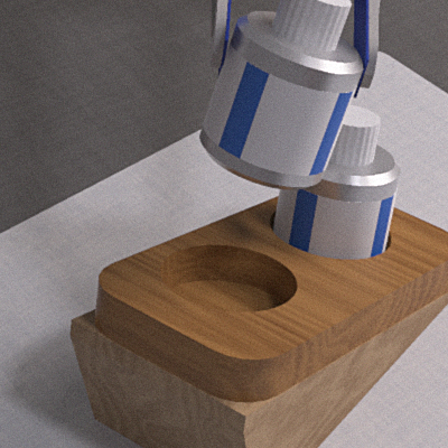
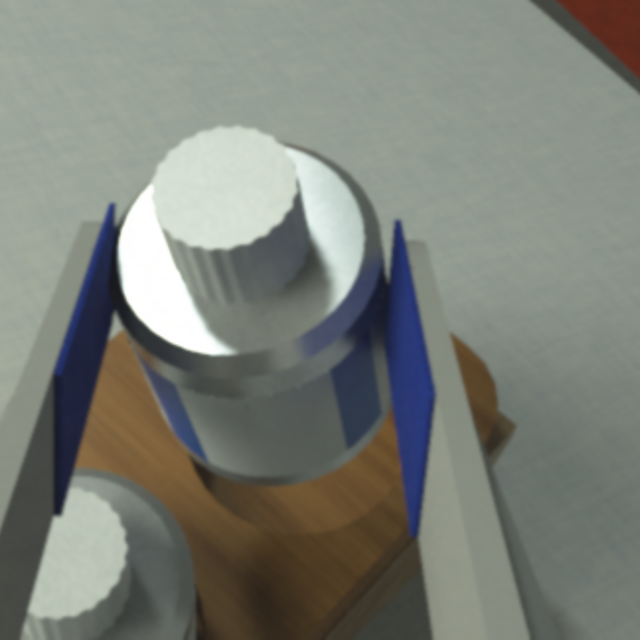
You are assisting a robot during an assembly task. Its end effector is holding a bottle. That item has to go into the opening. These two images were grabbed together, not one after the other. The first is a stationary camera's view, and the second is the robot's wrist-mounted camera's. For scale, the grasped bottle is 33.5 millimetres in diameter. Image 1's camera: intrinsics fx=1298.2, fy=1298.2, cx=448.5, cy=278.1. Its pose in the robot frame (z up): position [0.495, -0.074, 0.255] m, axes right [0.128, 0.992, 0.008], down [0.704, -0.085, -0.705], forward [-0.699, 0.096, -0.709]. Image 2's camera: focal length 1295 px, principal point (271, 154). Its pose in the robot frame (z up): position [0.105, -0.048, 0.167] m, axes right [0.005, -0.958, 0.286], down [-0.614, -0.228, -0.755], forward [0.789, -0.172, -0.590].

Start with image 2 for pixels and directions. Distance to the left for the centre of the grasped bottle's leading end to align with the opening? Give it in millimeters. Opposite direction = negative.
-3.4

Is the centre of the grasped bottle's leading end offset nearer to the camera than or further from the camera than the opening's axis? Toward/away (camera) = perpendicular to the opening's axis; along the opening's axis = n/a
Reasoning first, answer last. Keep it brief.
Image 2: leading end at (279, 378), opening at (296, 425)
Image 1: leading end at (259, 161), opening at (229, 277)
Let g be the gap along the axis, d the offset away from image 2's camera, and s the offset to the right in image 2
s ≈ -3.4 mm
In image 2 it looks 6.1 mm out along the axis: 0.42 g + 0.91 d + 0.02 s = 6.1
In image 1 it looks 30.9 mm out along the axis: 0.88 g - 0.48 d = 30.9
Solving: g = 31.0 mm, d = -7.5 mm
Answer: nearer

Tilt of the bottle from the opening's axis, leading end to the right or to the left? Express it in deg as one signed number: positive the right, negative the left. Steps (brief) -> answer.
Leading end at (279, 378)
30 mm back along its center line: (247, 268)
If it were straight, that would be at (291, 267)
The difference has a component of 43.2 px to the left
At about 8.18 px/mm, that's 43.2 / 8.18 = 5.3 mm
Its rear end leans asin(5.3 / 30) = 10° that way, so its leading end points to the right
Answer: 10

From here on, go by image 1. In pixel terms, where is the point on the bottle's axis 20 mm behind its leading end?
(283, 93)

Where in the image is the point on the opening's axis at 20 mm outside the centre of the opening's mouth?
(239, 210)

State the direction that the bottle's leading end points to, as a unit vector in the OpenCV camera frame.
[-0.37, 0.84, 0.39]

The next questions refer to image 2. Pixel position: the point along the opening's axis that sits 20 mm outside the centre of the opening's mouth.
(304, 369)

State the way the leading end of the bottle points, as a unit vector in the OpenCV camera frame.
[0.13, 0.59, 0.80]

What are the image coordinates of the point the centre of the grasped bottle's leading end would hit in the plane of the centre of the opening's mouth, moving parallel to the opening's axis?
(270, 465)

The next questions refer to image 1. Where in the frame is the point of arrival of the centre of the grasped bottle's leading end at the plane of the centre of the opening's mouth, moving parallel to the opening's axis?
(243, 265)

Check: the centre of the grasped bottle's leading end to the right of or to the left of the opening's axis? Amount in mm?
right, 3.3 mm

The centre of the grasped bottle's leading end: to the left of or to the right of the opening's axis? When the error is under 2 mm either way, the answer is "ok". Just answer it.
right

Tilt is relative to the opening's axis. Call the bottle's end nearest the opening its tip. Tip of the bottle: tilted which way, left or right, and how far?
10° to the left

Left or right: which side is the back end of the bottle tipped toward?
Right

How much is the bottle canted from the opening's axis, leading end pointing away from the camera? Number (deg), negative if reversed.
-1
